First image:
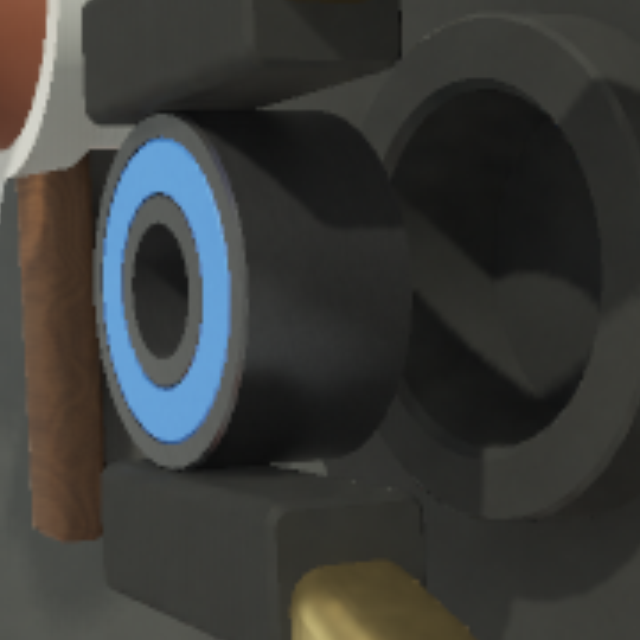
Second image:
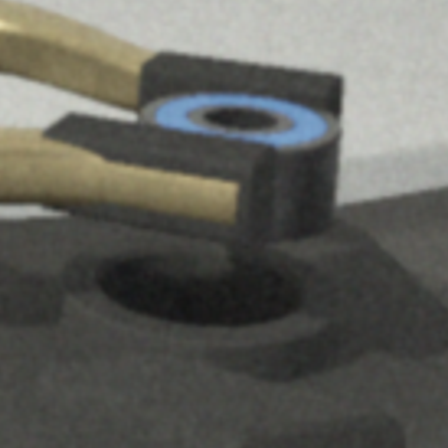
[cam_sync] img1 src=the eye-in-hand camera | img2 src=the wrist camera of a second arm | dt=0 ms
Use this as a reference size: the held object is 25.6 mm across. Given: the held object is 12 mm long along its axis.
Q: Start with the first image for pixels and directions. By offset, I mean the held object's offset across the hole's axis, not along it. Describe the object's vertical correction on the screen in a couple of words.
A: Move it up
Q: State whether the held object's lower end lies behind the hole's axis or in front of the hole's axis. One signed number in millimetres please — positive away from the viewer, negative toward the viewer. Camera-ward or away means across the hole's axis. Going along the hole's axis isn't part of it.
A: 3.6
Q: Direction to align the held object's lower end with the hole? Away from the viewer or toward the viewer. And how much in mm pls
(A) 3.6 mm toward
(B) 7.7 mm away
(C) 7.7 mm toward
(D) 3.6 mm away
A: A
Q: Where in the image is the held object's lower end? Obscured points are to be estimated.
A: (310, 285)
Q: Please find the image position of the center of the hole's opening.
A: (468, 269)
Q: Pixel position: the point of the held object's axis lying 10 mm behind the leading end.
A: (186, 290)
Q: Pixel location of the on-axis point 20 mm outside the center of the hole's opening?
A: (222, 278)
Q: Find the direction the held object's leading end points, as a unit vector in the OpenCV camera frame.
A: [0.95, -0.03, 0.31]
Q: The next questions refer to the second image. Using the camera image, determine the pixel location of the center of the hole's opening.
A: (200, 283)
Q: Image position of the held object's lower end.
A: (233, 208)
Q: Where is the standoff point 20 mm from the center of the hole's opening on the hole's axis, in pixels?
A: (210, 140)
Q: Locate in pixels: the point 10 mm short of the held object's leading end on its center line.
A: (239, 135)
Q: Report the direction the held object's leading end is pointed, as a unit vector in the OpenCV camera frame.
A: [-0.02, 0.96, 0.28]
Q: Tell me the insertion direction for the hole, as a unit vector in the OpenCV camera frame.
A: [-0.02, 0.96, 0.28]
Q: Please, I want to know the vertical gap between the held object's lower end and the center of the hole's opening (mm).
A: 11.0
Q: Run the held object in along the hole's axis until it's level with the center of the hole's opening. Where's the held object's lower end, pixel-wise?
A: (227, 287)
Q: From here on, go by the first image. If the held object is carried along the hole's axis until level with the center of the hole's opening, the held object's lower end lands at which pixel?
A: (439, 280)
